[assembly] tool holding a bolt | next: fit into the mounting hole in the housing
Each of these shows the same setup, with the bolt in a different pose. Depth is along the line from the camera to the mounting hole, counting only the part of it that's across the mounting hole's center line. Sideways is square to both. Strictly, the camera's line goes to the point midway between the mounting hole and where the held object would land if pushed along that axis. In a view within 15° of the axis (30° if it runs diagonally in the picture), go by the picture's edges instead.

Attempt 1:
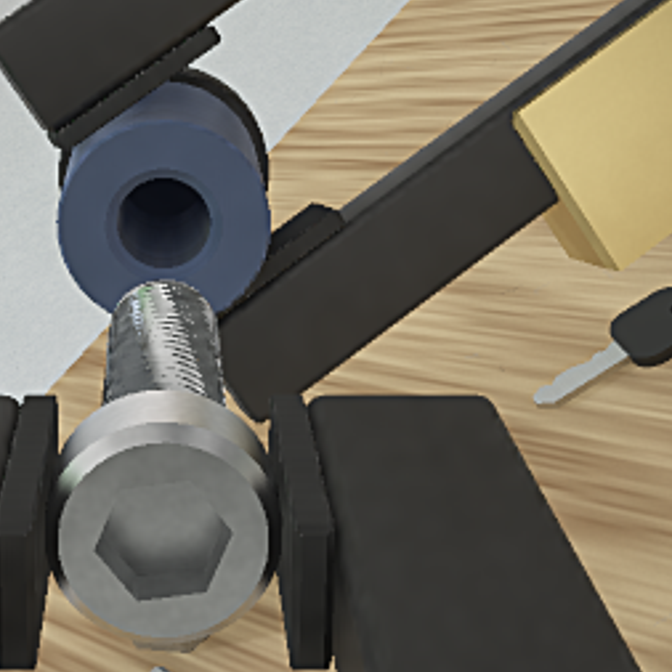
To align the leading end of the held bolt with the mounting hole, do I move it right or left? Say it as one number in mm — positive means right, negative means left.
0.0

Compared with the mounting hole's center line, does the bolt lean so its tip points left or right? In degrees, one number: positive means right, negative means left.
0

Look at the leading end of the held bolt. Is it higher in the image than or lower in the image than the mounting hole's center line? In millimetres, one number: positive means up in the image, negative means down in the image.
0.0

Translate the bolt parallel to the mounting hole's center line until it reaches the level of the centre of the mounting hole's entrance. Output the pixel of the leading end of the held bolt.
[163, 226]

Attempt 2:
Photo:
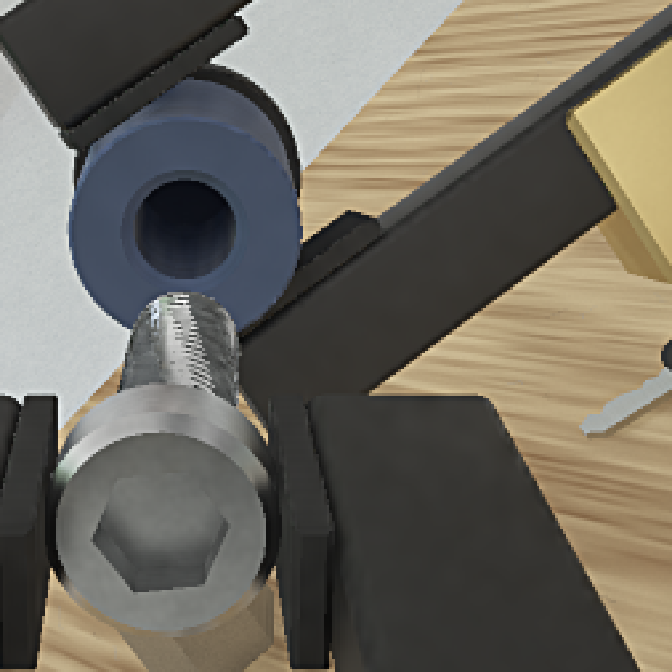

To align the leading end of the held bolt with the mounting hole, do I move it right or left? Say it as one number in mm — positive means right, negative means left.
-0.2

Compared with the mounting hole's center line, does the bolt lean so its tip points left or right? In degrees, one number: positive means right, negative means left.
2

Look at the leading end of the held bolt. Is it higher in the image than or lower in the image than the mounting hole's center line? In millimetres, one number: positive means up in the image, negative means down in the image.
-4.7

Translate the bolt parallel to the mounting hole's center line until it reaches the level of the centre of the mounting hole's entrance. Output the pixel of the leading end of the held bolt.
[187, 276]

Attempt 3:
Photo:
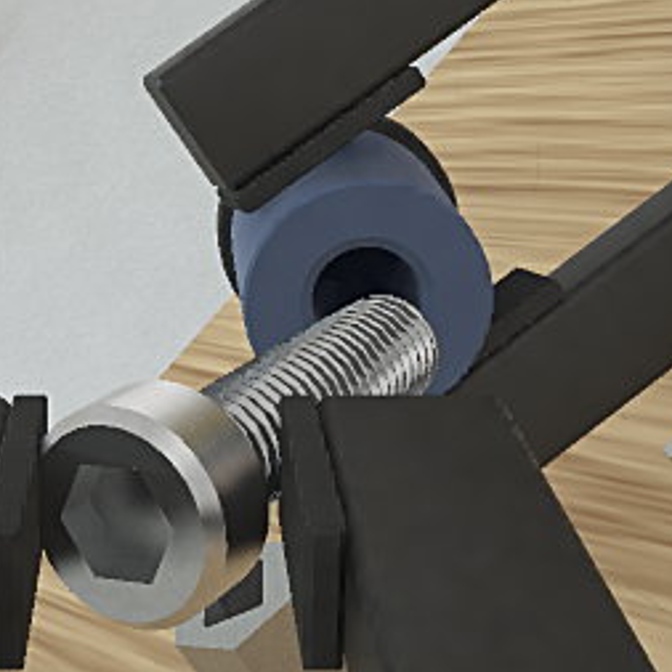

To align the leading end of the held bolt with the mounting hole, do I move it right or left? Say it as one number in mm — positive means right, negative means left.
-0.1

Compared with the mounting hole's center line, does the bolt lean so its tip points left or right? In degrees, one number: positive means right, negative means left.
29

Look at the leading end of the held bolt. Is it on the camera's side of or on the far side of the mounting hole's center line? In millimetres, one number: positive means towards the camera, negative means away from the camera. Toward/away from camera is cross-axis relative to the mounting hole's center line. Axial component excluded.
0.2

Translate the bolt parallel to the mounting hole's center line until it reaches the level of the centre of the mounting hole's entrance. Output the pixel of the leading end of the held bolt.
[368, 300]

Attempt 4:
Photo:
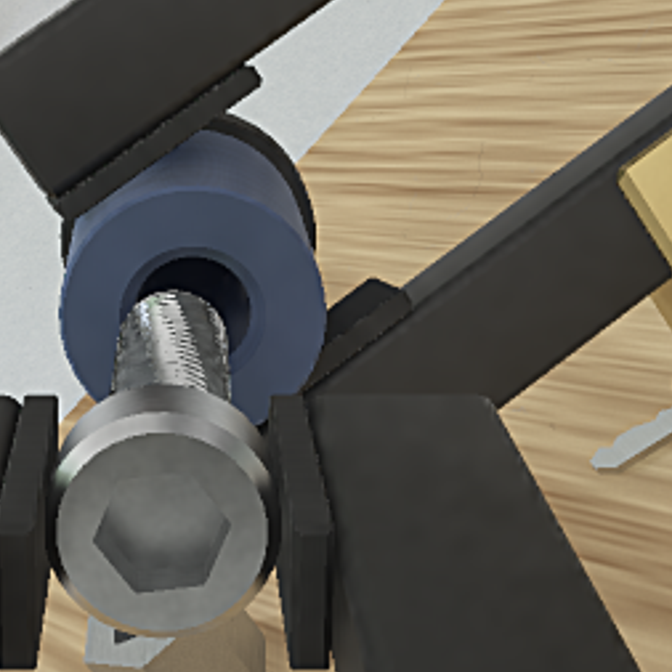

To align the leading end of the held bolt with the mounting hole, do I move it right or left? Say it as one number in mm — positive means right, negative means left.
1.8

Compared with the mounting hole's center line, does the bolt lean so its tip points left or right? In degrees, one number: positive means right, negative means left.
1

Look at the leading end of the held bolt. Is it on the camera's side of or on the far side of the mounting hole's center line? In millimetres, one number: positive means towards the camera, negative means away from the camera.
-2.1

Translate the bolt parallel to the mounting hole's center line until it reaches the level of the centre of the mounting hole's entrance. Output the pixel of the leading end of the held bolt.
[173, 340]

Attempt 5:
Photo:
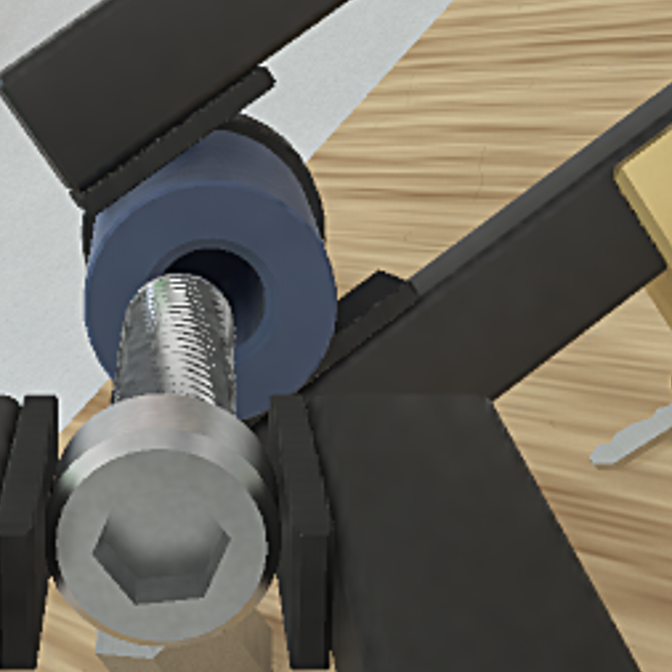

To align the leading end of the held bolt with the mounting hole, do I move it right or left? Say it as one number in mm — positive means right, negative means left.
3.0

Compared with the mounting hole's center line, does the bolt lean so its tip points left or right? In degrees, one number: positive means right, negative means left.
2

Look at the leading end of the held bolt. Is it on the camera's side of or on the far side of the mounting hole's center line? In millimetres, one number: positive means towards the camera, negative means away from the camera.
1.0

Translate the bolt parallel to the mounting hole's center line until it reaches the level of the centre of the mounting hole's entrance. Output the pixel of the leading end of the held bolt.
[178, 297]

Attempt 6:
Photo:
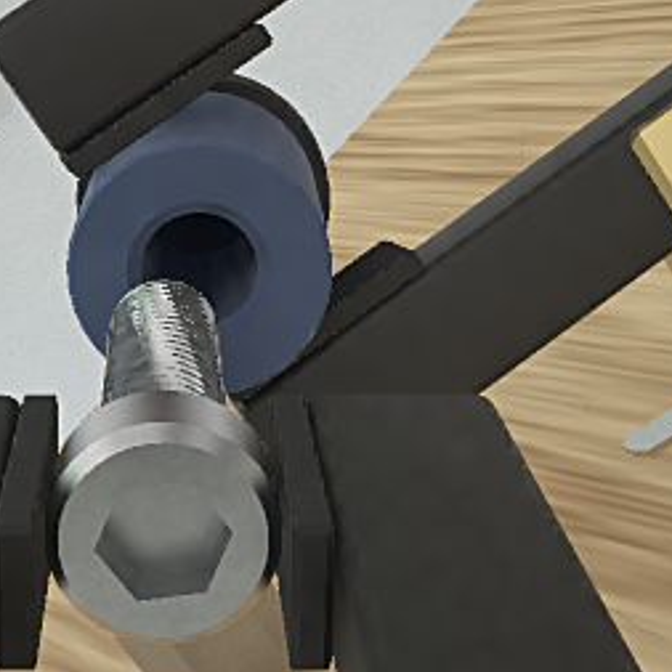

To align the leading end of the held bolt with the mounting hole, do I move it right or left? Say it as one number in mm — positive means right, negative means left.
2.7

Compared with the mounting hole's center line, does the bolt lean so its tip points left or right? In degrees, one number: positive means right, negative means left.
-2

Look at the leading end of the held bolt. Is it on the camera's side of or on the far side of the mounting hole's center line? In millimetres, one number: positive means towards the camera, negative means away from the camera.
-5.0

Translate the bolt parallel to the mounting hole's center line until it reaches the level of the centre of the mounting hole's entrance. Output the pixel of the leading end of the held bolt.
[164, 322]

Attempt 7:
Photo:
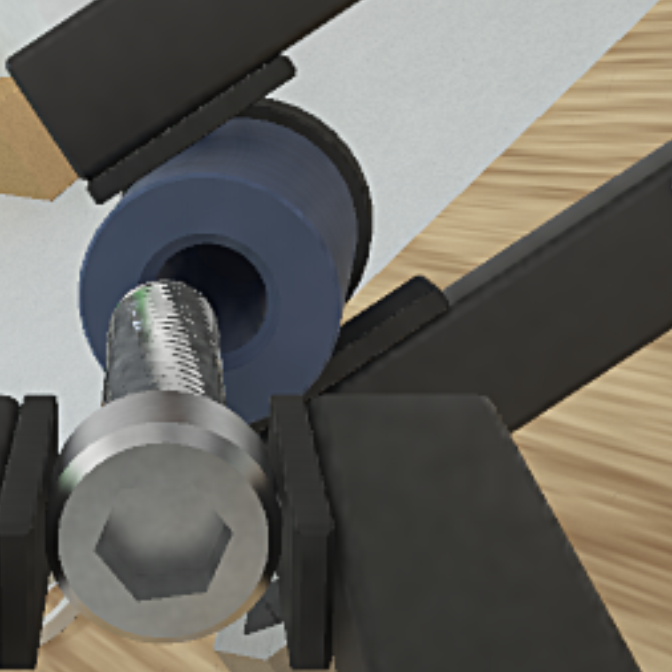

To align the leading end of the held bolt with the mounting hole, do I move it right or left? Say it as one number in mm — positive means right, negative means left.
2.4

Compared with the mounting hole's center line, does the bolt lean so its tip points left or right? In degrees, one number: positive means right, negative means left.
-9

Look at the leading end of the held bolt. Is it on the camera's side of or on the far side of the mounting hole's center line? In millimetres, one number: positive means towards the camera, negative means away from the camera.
-3.4

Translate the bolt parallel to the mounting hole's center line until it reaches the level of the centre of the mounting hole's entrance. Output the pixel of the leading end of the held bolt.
[167, 323]

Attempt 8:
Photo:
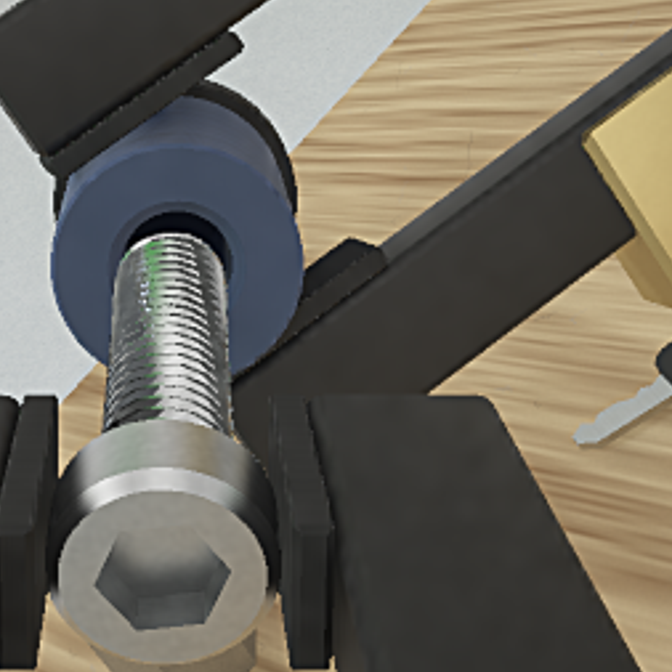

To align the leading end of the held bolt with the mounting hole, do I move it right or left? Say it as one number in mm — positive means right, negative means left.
0.6

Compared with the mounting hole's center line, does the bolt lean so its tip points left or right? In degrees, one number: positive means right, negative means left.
1

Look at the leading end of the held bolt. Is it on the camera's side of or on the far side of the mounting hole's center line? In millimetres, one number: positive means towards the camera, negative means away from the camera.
1.7

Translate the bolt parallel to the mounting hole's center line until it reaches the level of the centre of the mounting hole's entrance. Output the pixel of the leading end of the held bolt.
[170, 251]
